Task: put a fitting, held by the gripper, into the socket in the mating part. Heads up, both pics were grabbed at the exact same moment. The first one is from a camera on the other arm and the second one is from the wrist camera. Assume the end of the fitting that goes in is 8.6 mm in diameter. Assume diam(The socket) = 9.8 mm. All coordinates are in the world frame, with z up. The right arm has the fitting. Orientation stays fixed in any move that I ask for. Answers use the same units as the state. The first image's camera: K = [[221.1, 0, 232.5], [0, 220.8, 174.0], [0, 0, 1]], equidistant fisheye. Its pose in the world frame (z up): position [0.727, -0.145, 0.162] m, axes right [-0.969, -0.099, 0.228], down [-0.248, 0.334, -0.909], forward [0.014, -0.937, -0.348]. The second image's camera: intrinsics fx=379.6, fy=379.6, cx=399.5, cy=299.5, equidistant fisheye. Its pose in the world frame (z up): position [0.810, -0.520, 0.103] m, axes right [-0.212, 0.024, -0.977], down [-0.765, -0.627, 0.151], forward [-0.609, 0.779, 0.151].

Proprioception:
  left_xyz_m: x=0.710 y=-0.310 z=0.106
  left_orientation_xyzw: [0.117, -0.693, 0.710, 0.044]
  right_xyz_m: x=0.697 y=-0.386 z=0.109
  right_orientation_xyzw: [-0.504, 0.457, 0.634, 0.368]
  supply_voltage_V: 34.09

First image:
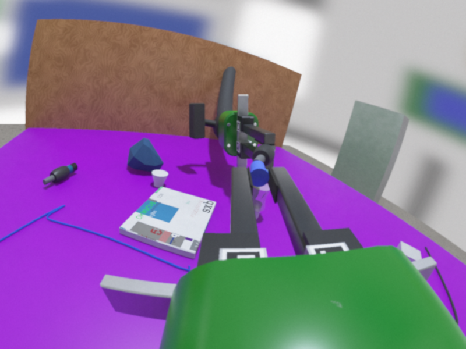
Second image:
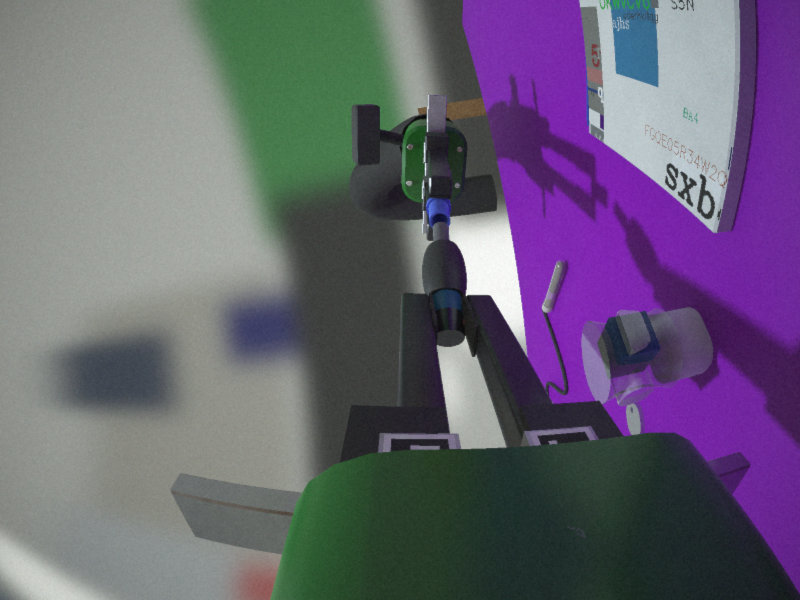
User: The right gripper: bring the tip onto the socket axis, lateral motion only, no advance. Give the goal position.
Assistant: x=0.697 y=-0.386 z=0.109
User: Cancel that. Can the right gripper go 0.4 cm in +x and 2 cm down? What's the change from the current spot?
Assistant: x=0.004 y=0.000 z=-0.020
